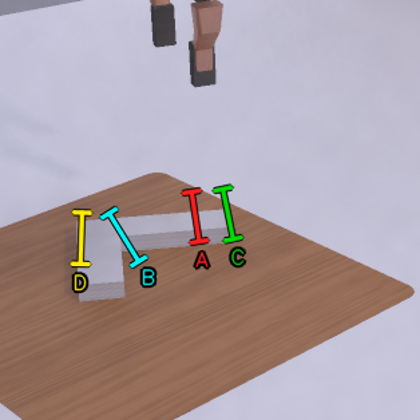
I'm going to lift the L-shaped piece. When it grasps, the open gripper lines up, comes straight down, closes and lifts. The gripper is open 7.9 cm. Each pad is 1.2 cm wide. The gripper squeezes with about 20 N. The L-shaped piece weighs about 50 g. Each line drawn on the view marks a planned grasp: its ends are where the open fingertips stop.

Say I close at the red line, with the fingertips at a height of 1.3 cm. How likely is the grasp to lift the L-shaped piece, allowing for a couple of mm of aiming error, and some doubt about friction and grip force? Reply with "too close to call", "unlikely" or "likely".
unlikely
